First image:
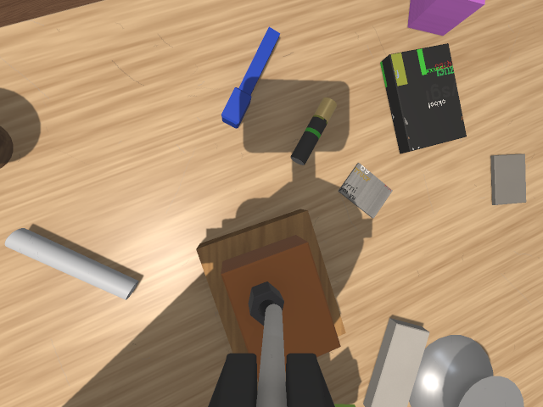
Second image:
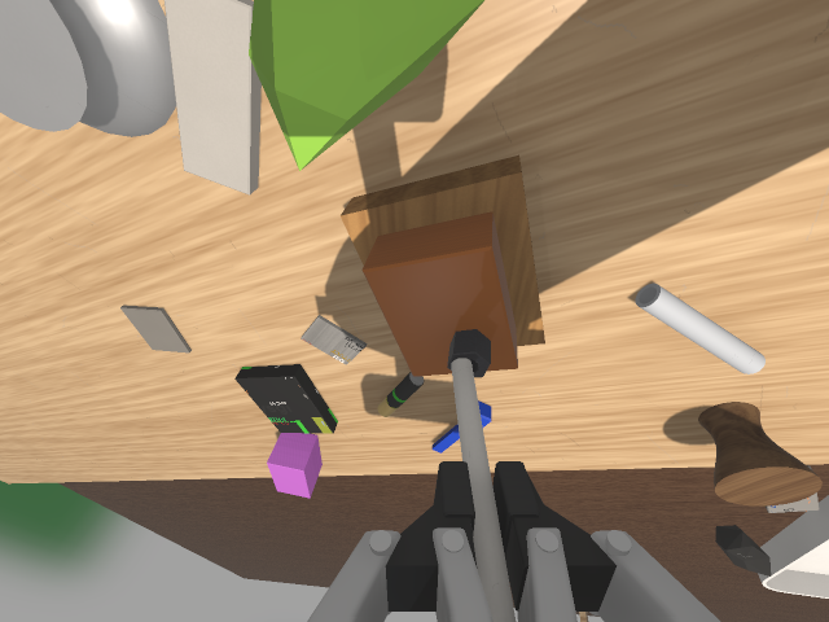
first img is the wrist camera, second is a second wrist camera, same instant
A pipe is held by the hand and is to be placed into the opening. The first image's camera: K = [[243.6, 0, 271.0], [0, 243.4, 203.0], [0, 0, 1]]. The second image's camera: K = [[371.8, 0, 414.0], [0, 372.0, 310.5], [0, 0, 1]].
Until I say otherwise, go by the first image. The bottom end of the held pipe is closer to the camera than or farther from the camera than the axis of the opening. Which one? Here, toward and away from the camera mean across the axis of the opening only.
farther
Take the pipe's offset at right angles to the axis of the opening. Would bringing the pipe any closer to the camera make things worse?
No
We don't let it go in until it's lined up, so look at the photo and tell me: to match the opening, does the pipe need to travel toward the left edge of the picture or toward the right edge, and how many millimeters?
Toward the left edge, 2.0 mm
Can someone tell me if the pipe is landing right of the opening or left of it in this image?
It's landing right of it.
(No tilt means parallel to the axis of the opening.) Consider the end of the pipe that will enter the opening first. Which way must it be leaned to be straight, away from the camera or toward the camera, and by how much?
Toward the camera, 4°
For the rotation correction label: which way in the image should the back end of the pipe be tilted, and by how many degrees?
Right, 10°
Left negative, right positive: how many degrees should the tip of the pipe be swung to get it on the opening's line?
-10°
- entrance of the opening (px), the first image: [267, 308]
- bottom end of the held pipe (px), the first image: [273, 312]
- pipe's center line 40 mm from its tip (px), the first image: [272, 381]
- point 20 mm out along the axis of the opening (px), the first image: [275, 334]
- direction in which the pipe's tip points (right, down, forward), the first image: [0.02, -0.02, 1.00]
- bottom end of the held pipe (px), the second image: [461, 364]
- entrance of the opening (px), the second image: [468, 366]
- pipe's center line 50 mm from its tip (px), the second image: [483, 515]
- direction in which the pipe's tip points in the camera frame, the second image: [-0.02, -0.67, 0.74]
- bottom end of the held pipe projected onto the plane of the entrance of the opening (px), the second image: [461, 362]
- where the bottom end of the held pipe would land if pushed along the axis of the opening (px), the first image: [273, 311]
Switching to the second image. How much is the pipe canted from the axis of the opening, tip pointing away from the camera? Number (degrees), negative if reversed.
-1
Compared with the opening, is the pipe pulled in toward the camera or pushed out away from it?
Pulled in
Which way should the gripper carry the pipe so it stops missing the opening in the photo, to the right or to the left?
It should carry it to the right.
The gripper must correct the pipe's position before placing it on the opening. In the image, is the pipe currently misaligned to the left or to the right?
To the left
